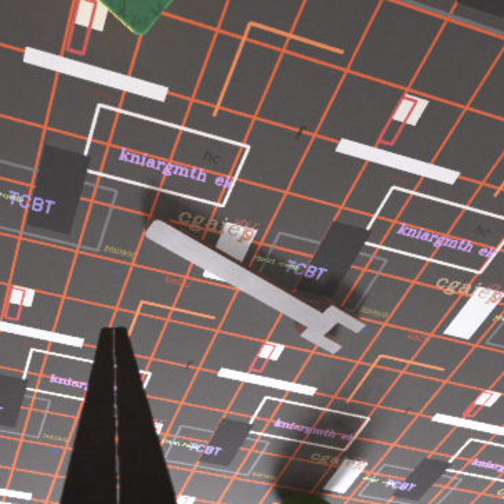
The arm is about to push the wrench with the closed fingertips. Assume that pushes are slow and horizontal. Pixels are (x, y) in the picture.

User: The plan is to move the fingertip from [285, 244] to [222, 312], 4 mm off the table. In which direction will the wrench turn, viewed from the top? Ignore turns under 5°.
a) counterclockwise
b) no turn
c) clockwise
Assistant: a
